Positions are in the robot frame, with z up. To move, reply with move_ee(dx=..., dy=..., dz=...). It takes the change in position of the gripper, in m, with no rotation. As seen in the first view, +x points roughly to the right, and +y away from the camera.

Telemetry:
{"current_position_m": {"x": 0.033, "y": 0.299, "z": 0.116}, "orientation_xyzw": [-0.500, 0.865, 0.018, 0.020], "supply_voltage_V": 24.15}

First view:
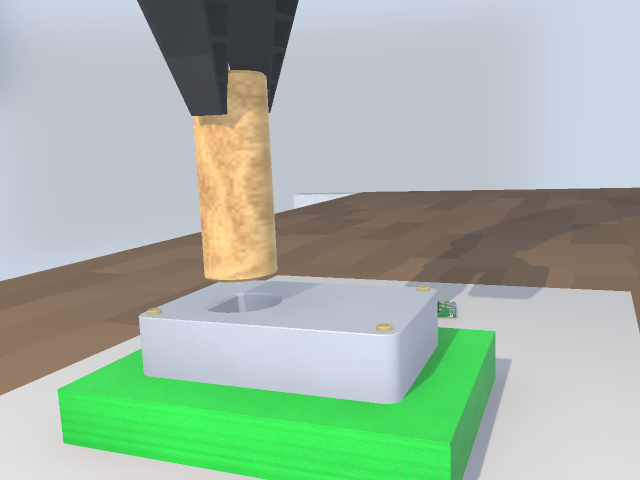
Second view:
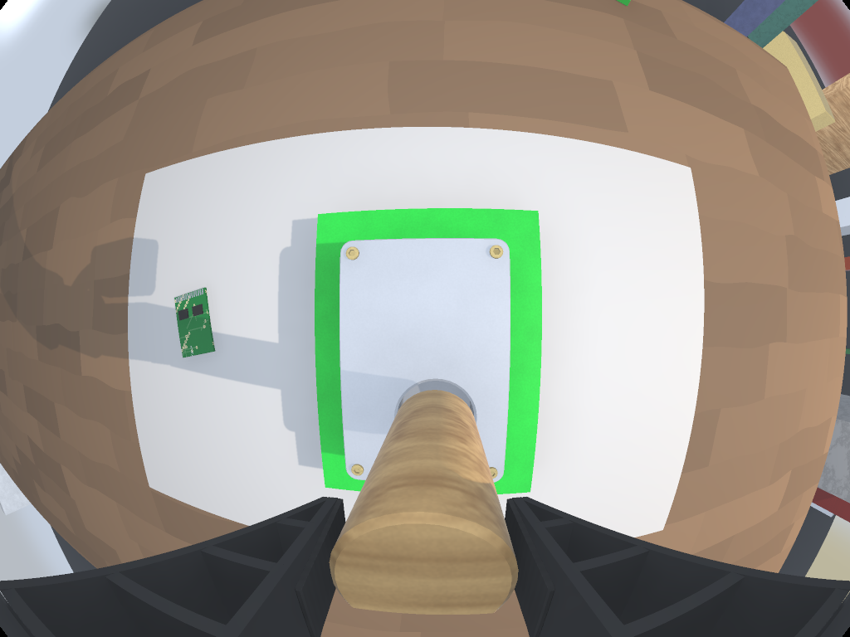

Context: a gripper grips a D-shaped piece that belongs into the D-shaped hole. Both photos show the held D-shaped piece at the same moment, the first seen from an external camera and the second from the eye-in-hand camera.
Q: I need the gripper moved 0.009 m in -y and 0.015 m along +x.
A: move_ee(dx=0.015, dy=-0.009, dz=0.000)
